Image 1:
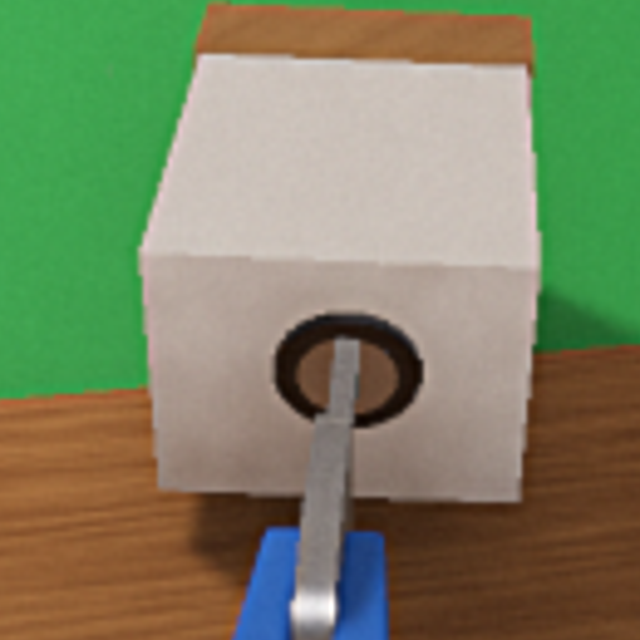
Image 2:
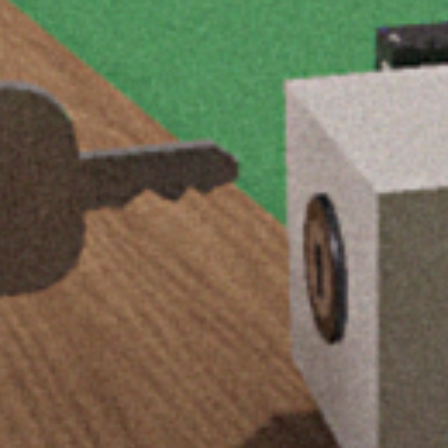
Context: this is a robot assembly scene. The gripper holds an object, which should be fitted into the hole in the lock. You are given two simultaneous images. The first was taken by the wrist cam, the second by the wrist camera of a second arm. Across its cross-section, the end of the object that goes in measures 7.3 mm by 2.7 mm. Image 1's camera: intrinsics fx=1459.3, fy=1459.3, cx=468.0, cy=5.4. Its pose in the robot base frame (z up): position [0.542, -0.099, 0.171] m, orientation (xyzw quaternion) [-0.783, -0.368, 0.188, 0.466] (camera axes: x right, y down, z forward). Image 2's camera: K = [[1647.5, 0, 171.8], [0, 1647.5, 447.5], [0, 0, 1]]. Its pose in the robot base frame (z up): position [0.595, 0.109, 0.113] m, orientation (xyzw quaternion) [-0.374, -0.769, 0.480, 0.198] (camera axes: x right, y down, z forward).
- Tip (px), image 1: (348, 345)
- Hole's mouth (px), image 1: (347, 376)
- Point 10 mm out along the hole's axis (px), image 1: (341, 433)
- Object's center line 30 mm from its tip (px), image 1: (327, 548)
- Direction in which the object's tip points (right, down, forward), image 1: [0.00, -0.50, 0.87]
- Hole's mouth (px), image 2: (319, 269)
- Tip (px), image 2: (237, 167)
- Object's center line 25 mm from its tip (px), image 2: (42, 187)
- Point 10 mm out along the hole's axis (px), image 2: (245, 277)
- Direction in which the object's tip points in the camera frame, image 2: [0.99, -0.12, 0.11]
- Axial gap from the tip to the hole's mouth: 10.6 mm
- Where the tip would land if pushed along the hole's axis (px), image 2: (319, 159)
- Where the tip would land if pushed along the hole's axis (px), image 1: (354, 287)

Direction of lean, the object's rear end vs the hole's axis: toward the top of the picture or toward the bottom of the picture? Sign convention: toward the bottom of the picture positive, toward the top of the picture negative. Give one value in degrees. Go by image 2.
0

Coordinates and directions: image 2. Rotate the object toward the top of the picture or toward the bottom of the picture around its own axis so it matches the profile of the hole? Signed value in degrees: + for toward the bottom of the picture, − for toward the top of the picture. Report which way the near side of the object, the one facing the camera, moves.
0

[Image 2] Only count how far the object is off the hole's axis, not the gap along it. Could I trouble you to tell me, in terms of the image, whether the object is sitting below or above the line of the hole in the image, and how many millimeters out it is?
Above, 14.2 mm

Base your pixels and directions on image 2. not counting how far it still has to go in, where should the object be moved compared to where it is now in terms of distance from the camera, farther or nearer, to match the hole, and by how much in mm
farther, 6.1 mm

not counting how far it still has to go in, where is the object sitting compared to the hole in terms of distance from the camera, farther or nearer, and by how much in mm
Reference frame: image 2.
nearer, 6.1 mm
